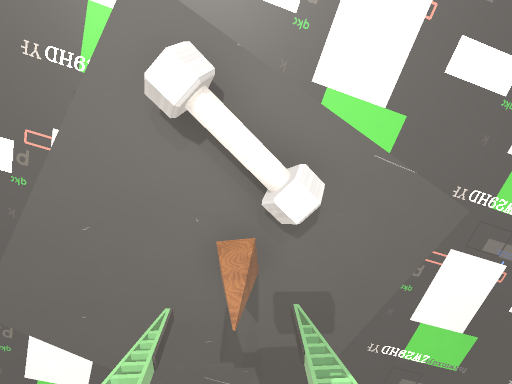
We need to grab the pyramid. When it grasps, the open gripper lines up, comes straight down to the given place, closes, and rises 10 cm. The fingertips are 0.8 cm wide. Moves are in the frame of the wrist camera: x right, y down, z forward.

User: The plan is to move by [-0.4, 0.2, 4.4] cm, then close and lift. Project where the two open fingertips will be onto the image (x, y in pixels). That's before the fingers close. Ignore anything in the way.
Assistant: [186, 289] and [277, 286]

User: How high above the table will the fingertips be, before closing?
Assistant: 7.9 cm

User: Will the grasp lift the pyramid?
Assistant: No.
